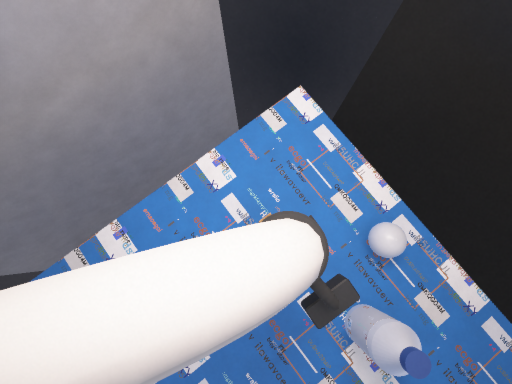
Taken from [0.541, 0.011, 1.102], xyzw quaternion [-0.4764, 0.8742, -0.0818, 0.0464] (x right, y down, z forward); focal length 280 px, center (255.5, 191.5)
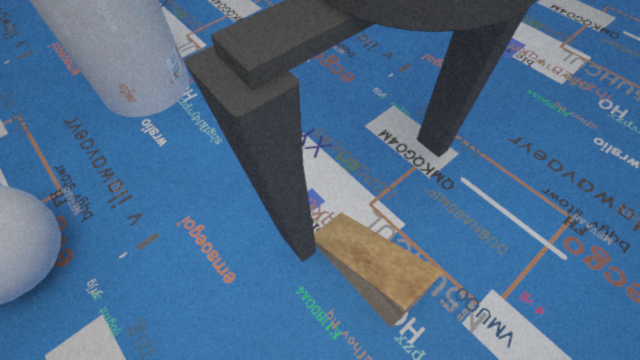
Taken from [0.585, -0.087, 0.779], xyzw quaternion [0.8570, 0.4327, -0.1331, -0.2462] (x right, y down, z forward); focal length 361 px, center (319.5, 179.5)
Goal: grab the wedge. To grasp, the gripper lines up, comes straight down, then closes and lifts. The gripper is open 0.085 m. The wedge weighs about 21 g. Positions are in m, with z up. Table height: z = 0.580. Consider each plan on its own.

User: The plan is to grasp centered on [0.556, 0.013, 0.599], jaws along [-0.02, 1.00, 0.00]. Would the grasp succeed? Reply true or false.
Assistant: false

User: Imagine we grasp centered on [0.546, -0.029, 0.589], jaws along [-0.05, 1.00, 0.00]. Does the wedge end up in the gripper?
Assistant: Yes.

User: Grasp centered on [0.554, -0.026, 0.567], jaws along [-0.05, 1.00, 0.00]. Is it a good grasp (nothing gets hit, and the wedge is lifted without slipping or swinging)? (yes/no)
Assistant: no

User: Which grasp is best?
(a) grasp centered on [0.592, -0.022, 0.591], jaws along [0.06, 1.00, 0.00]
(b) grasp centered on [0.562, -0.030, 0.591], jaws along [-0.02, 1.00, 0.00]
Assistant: (b)

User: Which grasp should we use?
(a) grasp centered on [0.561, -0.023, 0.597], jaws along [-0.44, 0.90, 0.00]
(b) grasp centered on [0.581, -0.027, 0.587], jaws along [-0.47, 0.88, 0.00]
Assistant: (a)

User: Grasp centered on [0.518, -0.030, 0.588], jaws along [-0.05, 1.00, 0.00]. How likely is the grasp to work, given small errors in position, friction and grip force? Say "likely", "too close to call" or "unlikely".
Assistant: likely
